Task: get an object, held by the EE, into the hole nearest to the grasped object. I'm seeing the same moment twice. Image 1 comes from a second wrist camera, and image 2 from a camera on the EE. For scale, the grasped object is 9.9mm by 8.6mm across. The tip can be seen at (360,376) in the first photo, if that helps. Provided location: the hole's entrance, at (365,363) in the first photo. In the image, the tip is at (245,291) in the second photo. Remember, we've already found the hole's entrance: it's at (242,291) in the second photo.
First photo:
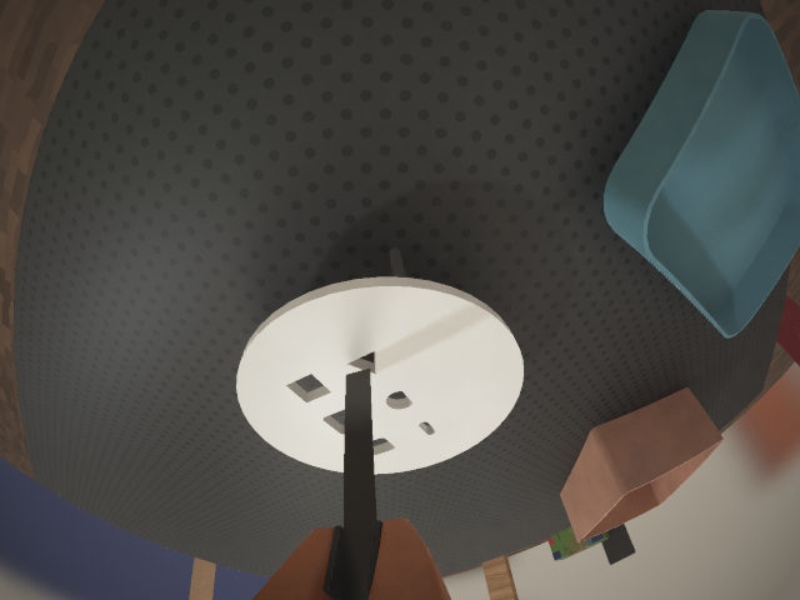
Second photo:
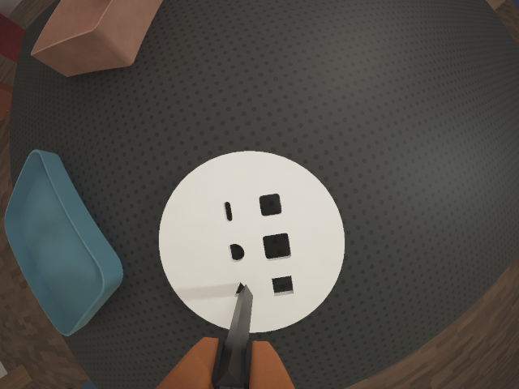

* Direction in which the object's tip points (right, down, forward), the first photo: [-0.08, -0.59, 0.81]
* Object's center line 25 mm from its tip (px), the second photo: (242,308)
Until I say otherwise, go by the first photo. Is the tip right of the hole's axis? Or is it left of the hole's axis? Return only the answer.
Left
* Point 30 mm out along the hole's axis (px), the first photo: (369,428)
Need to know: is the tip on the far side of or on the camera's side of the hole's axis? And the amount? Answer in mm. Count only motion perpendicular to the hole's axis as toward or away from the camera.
3 mm to the far side
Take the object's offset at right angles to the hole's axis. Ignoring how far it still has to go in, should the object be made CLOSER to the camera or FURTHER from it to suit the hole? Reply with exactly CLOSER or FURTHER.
CLOSER
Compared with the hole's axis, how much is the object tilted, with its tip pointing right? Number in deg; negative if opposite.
1
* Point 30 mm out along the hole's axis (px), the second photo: (236,311)
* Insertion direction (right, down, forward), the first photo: [-0.11, -0.57, 0.81]
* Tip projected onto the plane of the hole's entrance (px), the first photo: (360,368)
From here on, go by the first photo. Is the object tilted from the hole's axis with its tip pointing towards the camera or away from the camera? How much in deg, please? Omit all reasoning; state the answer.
1° towards
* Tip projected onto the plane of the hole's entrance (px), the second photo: (246,289)
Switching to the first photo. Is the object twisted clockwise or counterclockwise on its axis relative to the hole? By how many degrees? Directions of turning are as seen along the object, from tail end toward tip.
10° clockwise
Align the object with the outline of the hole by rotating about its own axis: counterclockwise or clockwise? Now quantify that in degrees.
10° counterclockwise
